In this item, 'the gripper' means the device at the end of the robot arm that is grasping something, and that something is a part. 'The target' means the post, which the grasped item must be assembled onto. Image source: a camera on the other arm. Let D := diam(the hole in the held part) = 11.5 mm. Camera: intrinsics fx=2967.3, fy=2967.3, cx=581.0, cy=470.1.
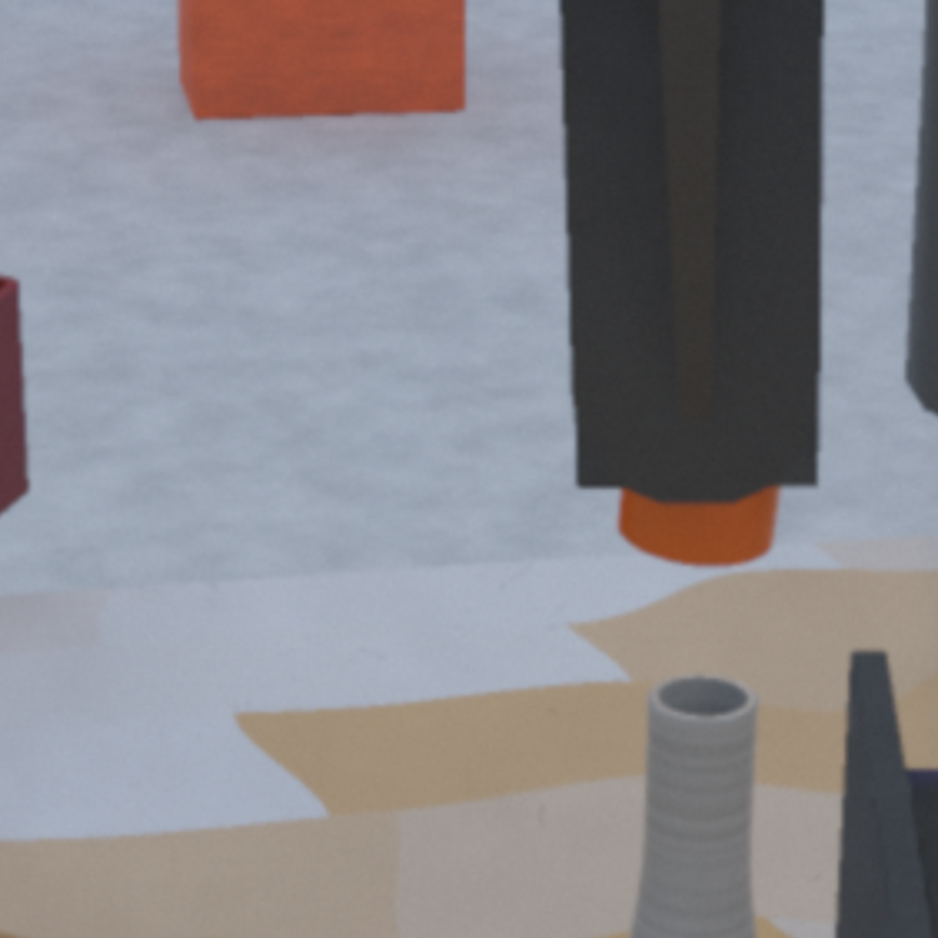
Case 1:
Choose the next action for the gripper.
Tilt the part's top 5° left, pivoting on its bottom. Move the part 1 mm right and 1 mm closer to the camera. Then push it straight on.
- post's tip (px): (703, 696)
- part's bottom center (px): (694, 535)
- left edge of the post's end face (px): (647, 694)
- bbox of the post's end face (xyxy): [647, 673, 758, 720]
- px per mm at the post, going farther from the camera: 4.3
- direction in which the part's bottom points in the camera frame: [-0.10, 0.92, 0.38]
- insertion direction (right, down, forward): [-0.02, 0.93, 0.36]
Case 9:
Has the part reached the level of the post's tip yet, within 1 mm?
no
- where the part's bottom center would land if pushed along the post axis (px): (688, 693)
